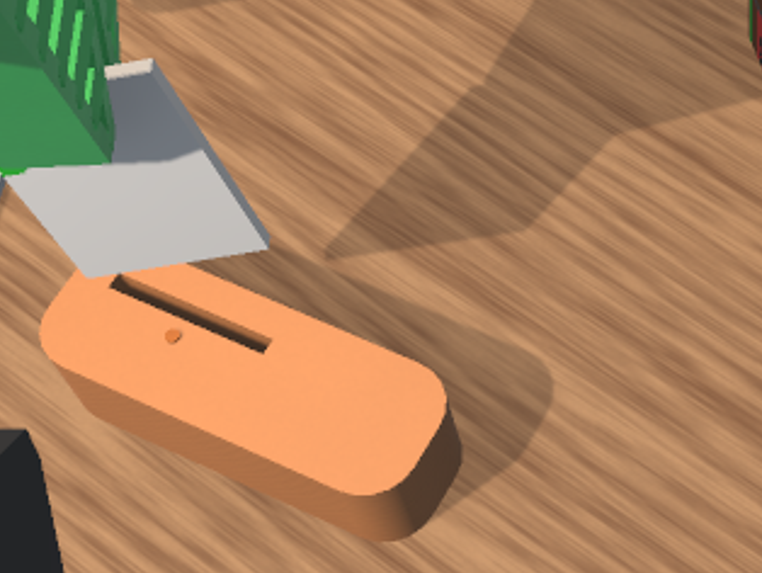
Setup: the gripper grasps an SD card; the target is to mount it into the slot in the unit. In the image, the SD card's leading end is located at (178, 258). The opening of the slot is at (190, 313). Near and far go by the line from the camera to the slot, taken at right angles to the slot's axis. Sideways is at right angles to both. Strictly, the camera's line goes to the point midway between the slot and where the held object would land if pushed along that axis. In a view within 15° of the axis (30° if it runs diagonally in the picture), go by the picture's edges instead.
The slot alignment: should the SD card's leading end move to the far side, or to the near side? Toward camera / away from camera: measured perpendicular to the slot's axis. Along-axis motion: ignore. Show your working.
Lower end at (178, 258), slot at (190, 313)
Gap along the axis ≈ 16.1 mm
Pushed straight in, it lands at (213, 323)
Its miss has a component of 20.1 px to the near side
Scale that way ≈ 6.31 px/mm
Offset = 20.1 / 6.31 = 3.2 mm
So: Far side
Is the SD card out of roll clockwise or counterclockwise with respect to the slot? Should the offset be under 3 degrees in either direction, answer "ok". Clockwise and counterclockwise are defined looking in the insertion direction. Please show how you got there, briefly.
Across its lower end, its midline runs from (89, 273) to (270, 243)
Matched to the slot, that would run from (106, 235) to (254, 282)
So it's rolled about 29° counterclockwise
So: Counterclockwise
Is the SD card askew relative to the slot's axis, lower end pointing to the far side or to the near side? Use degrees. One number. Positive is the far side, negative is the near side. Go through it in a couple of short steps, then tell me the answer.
If it were straight, the SD card would be seen about 37° from end-on
It's seen about 47° from end-on
Its top leans 47 - 37 = 10° to the far side, so its lower end points to the near side
So: -10
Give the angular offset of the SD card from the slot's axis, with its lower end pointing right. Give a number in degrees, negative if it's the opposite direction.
+6
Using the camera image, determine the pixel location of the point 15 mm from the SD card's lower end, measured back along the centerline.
(121, 181)
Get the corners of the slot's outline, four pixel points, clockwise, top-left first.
(118, 272), (273, 339), (262, 354), (108, 287)
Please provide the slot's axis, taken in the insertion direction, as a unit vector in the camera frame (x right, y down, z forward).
[0.01, 0.46, 0.89]
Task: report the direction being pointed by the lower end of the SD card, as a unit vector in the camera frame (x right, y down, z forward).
[0.19, 0.53, 0.83]
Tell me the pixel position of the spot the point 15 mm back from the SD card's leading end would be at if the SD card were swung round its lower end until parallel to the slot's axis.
(142, 189)
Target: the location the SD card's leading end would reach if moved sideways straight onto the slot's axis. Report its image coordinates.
(153, 247)
